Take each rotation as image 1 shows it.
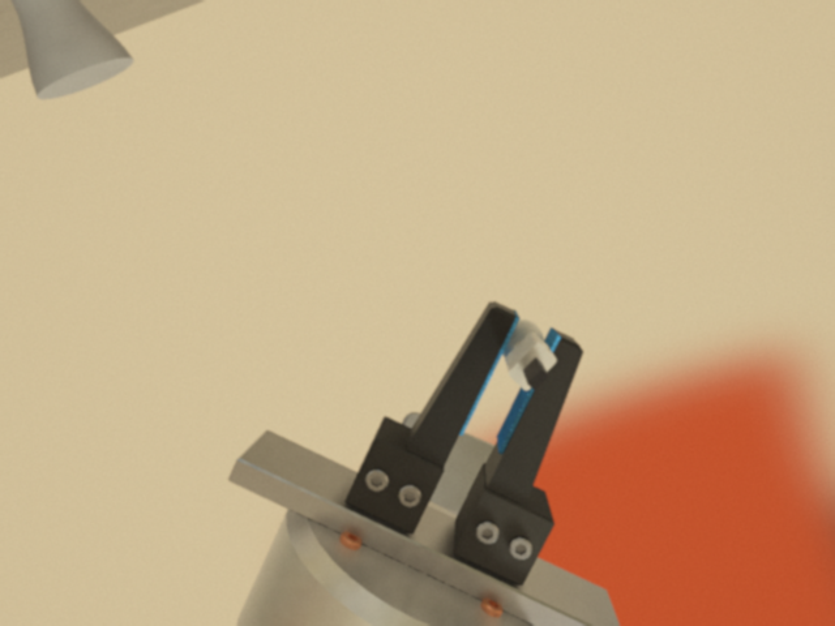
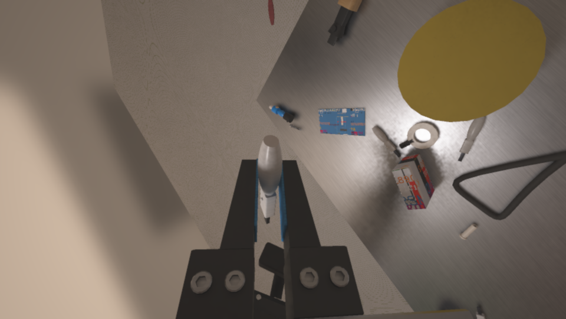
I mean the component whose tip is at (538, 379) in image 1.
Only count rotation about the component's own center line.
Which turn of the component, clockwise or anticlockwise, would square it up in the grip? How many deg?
17.7° anticlockwise

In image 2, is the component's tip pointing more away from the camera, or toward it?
Away
